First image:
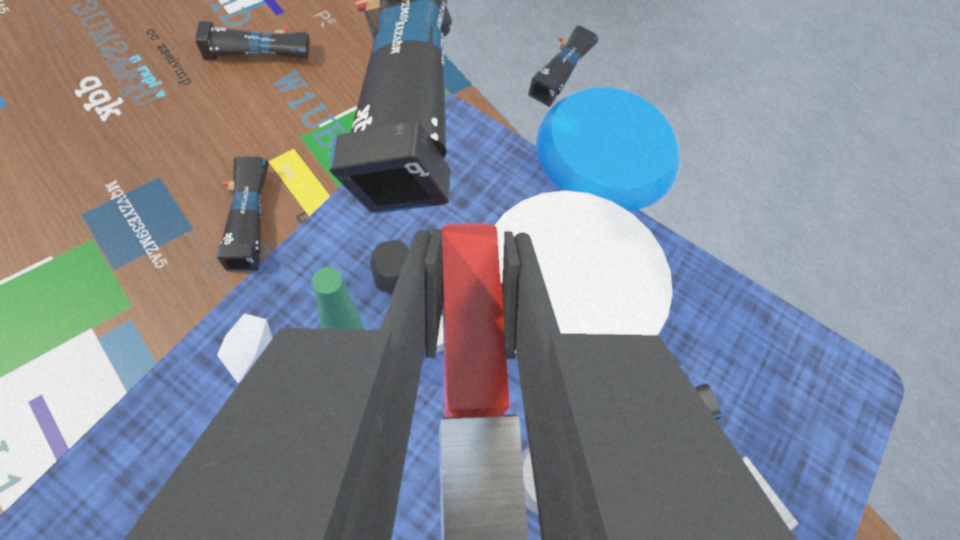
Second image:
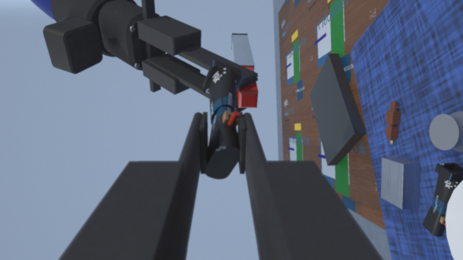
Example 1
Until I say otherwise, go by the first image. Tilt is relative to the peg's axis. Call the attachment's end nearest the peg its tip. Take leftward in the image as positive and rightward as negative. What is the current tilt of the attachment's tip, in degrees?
5°

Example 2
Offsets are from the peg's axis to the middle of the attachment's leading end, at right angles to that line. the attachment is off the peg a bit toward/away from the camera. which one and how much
toward, 19 mm

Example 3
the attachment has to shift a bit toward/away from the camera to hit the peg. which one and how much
away, 19 mm

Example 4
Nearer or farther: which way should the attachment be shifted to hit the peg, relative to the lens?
Farther

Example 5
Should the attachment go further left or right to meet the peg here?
right

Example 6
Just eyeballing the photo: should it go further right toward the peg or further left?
It should go further right.

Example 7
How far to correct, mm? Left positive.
-18 mm
